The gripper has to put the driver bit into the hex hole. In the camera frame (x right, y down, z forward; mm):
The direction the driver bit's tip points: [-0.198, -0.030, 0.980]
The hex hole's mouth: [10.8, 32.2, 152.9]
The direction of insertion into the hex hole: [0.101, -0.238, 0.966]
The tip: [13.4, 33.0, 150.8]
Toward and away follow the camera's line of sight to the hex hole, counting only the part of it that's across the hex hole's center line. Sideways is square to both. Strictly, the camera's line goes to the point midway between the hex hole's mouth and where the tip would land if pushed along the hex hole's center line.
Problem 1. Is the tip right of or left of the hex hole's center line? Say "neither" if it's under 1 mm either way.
Right

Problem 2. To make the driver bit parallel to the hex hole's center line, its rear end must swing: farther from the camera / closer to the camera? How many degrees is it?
13° farther

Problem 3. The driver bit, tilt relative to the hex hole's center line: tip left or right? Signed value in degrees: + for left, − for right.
17

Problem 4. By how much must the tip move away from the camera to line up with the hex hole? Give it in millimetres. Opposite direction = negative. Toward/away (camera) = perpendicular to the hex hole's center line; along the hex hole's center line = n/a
0
